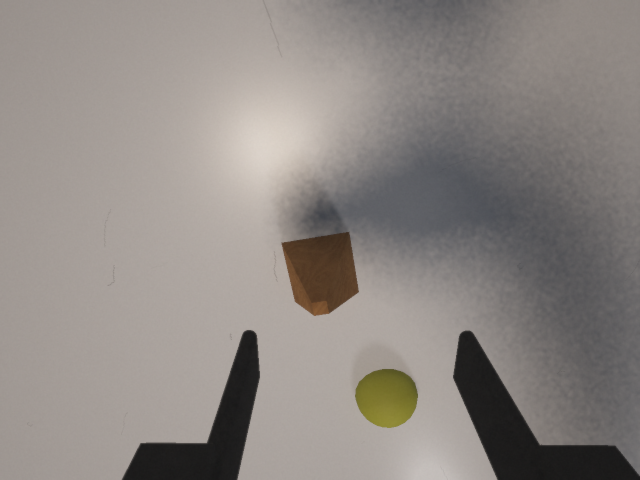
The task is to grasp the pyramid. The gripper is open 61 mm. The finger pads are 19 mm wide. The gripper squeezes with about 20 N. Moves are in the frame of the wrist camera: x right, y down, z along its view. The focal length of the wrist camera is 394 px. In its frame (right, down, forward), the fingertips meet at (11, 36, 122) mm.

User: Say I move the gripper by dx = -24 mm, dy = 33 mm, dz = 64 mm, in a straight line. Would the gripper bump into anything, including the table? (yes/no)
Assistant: no

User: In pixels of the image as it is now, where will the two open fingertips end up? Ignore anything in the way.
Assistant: (229, 386) and (358, 387)

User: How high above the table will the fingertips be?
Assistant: 40 mm

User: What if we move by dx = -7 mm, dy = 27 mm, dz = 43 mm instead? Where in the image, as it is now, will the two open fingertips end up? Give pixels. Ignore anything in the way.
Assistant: (258, 390) and (404, 390)

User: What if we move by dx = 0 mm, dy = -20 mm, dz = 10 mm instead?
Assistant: (263, 289) and (445, 289)
